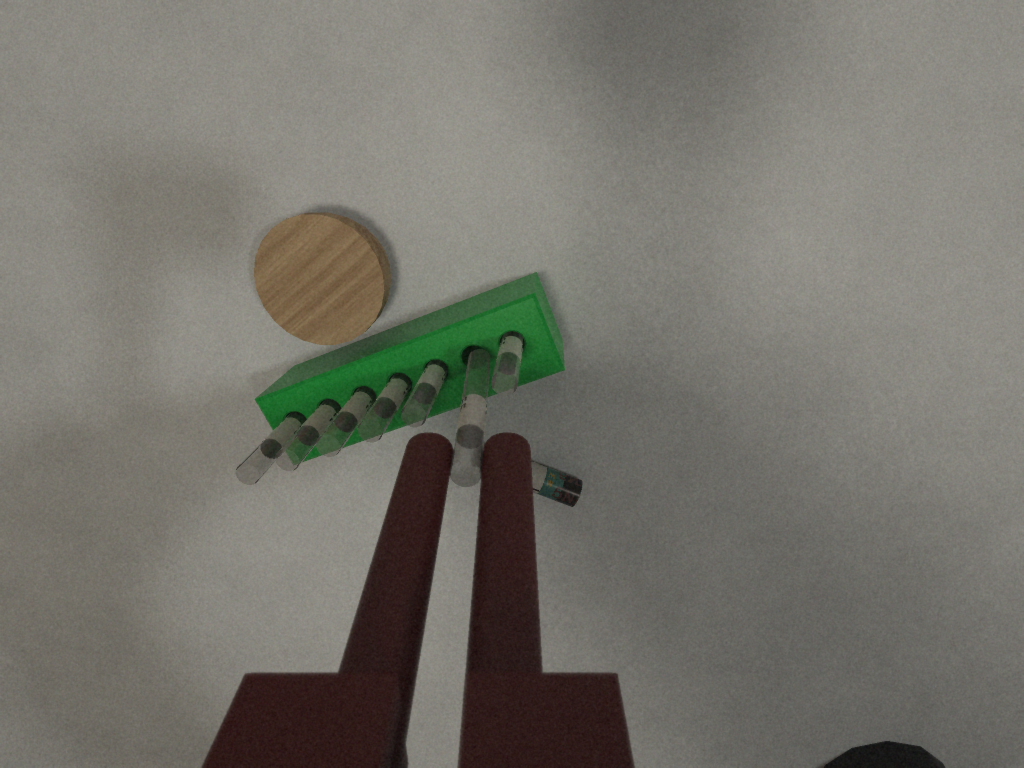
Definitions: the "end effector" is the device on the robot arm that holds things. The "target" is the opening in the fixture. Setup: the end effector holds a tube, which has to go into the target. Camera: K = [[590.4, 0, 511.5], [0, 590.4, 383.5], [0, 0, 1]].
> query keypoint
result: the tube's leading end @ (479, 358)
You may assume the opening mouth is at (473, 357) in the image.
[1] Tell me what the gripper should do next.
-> Swing the tube's back end 5° left and 4° towards the camera, pivoting on its tip. Shift the tube 2.3 mm left and 2.0 mm away from the camera. Then push it straight in.
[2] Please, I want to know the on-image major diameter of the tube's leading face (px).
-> 20 px
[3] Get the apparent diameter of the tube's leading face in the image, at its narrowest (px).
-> 18 px
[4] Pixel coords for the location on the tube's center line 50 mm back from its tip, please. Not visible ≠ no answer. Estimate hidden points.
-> (471, 422)
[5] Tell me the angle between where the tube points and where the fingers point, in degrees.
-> 0°
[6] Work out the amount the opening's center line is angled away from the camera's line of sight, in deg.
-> 20°
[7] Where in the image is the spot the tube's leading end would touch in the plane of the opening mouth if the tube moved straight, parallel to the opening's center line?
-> (480, 355)
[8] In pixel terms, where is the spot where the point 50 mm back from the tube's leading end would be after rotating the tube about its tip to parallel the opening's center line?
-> (462, 409)
